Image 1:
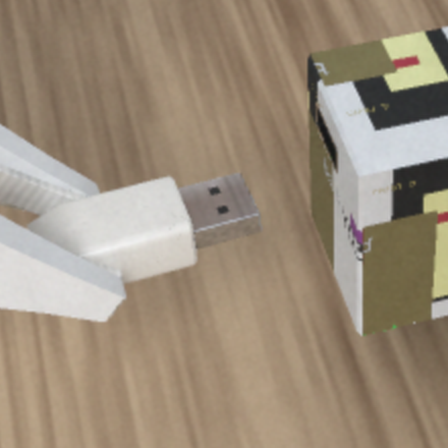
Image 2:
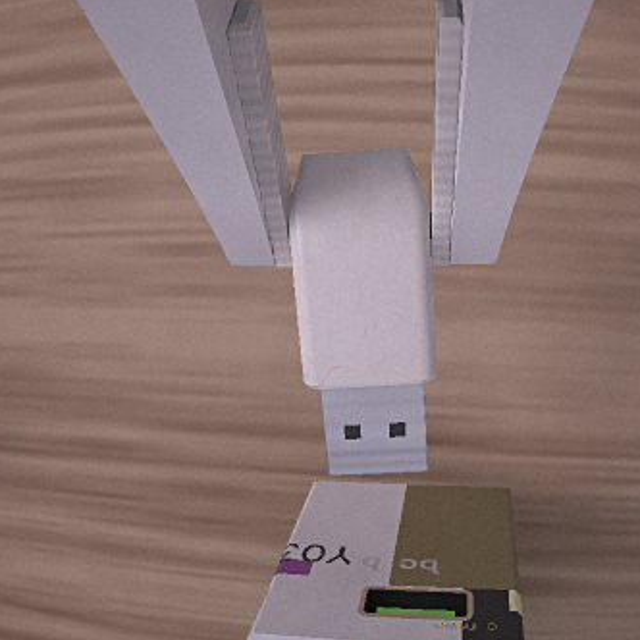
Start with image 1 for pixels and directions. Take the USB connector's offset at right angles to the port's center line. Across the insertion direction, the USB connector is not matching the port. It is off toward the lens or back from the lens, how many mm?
Back from the lens, 1.2 mm.
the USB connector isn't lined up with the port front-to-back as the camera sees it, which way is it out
back, away from the camera
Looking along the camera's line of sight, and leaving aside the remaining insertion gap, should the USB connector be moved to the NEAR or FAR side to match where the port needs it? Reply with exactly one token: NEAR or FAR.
NEAR
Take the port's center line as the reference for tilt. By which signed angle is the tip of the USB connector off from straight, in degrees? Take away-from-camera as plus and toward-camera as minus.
+2°
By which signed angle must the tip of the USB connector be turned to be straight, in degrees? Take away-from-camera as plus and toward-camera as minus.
-2°
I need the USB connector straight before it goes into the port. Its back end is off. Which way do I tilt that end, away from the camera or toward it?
Away from the camera.
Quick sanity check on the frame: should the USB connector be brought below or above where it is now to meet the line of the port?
Above
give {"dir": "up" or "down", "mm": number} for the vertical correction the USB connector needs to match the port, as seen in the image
{"dir": "up", "mm": 8.3}
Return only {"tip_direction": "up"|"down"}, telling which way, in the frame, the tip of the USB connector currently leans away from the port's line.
{"tip_direction": "up"}
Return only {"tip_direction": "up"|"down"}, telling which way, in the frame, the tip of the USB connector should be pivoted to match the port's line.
{"tip_direction": "down"}
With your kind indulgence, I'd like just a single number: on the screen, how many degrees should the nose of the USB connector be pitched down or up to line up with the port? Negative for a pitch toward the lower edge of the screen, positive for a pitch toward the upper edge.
-3°
